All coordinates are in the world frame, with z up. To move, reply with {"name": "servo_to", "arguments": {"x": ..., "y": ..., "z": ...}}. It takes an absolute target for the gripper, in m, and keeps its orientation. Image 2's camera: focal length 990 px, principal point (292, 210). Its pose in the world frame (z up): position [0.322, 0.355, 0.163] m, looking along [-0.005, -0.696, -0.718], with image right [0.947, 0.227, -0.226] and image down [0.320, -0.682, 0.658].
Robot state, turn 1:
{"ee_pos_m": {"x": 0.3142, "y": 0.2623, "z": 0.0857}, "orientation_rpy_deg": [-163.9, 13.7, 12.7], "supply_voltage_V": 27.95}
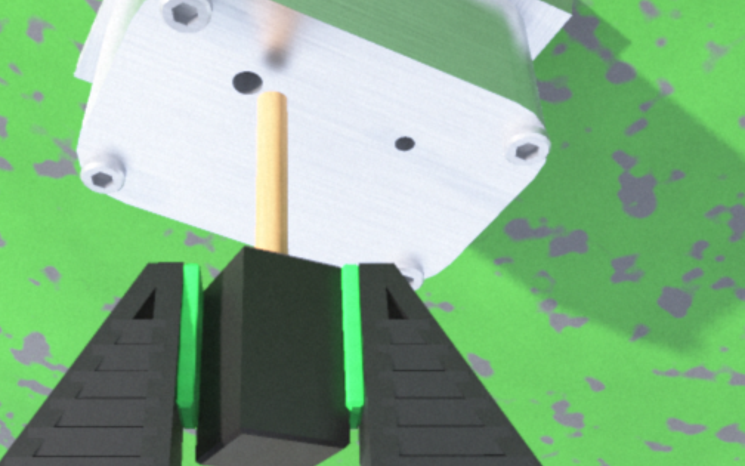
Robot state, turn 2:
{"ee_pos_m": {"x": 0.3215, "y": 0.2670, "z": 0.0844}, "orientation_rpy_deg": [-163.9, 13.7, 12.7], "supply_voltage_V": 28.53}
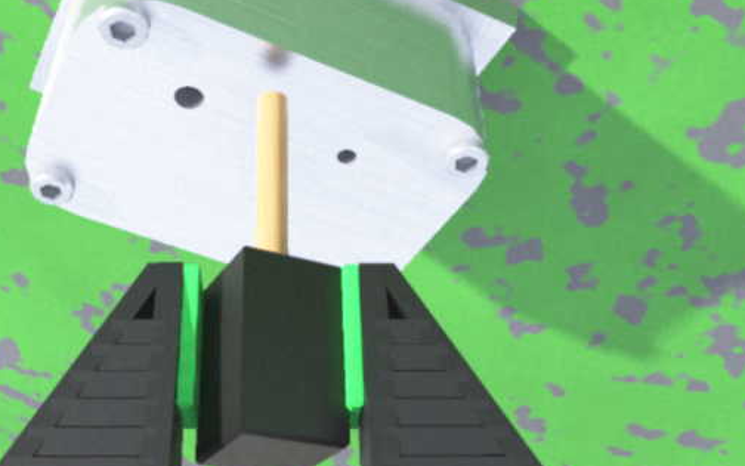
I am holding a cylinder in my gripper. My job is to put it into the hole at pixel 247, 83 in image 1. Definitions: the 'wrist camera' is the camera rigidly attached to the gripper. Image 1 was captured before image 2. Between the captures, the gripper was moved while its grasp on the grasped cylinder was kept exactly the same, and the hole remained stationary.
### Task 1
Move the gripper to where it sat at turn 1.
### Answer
{"name": "servo_to", "arguments": {"x": 0.3142, "y": 0.2623, "z": 0.0857}}

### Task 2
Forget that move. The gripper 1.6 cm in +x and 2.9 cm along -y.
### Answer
{"name": "servo_to", "arguments": {"x": 0.3375, "y": 0.2380, "z": 0.0844}}
